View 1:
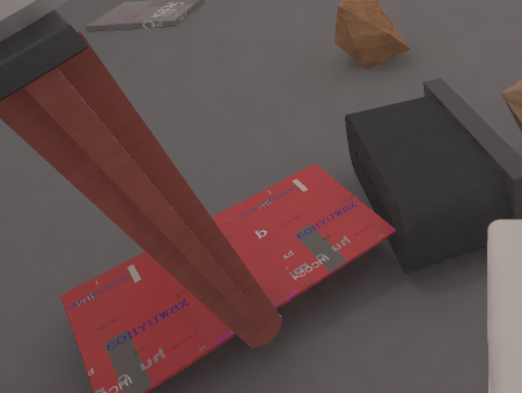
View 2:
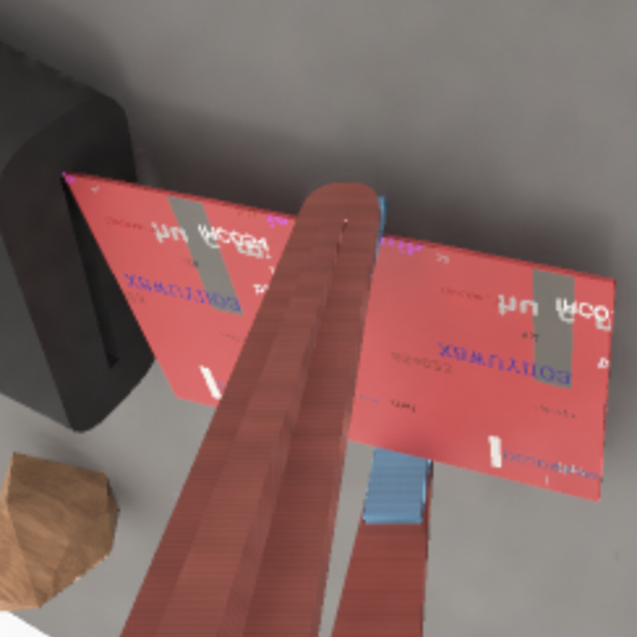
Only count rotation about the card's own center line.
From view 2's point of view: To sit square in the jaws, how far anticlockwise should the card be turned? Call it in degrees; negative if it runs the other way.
4
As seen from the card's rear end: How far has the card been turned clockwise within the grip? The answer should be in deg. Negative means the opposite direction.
4
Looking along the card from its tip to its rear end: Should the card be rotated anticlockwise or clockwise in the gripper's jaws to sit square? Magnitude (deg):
4 degrees clockwise
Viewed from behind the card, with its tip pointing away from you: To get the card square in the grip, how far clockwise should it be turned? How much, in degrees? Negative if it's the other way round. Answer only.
-4
